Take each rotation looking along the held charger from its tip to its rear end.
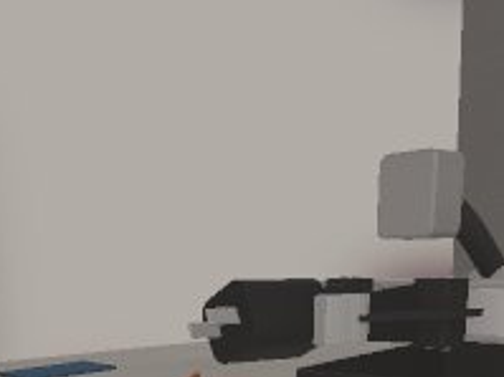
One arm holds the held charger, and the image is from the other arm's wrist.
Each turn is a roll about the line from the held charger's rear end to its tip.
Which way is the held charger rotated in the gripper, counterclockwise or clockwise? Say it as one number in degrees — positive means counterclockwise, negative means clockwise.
27
